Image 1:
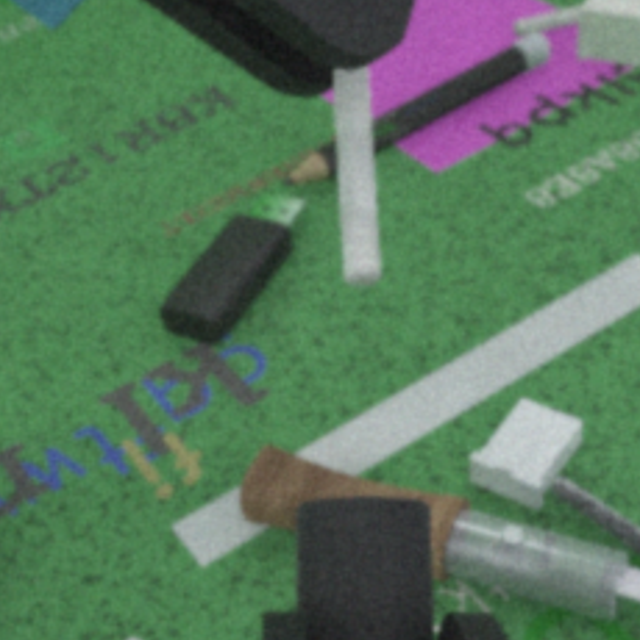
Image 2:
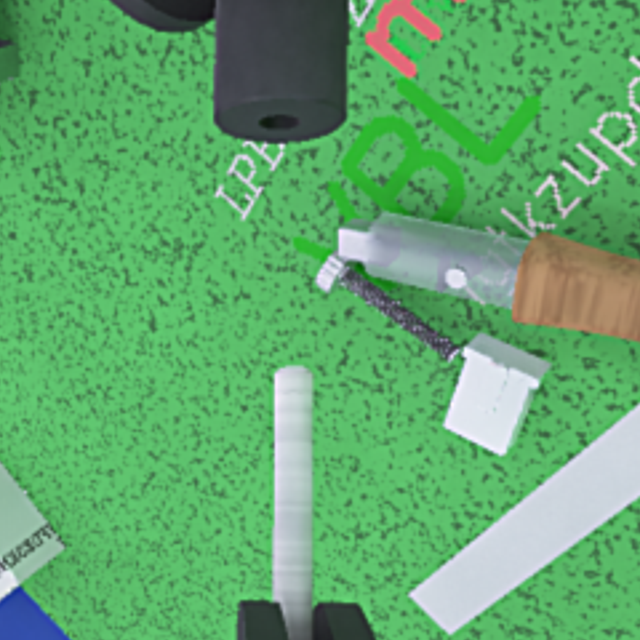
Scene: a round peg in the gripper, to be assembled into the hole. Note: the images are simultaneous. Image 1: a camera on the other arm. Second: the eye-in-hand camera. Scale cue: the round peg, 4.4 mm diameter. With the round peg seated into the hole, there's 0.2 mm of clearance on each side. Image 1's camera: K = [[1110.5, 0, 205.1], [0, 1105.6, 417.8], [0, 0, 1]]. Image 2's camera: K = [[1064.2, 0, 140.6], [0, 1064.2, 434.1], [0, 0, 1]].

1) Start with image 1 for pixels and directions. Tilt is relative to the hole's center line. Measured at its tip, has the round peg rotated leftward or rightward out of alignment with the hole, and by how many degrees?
Rightward, 2°
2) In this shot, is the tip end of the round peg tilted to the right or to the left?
It's tilted to the right.
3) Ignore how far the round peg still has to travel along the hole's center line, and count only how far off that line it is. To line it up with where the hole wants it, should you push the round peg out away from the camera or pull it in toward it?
Pull in
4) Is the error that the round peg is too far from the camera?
Yes
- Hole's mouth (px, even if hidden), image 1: [362, 504]
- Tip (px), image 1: [362, 282]
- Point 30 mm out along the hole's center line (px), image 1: [357, 254]
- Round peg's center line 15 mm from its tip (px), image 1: [356, 167]
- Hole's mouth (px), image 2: [279, 122]
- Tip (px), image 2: [294, 369]
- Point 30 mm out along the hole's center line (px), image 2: [274, 385]
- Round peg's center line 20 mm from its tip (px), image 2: [293, 544]
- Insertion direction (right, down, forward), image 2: [0.03, -1.00, 0.06]
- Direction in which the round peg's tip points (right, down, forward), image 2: [0.02, -1.00, 0.10]
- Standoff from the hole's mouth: 27.7 mm
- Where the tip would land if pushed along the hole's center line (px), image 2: [298, 131]
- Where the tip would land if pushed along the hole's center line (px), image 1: [367, 508]
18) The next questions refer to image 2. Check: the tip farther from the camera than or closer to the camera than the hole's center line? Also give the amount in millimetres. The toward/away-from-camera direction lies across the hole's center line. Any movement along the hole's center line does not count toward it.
3.1 mm farther
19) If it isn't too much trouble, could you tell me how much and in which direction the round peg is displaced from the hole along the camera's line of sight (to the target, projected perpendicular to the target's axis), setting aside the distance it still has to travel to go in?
3.1 mm away from the camera
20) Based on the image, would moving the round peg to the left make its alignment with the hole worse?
No
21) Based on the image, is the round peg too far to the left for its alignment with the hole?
No
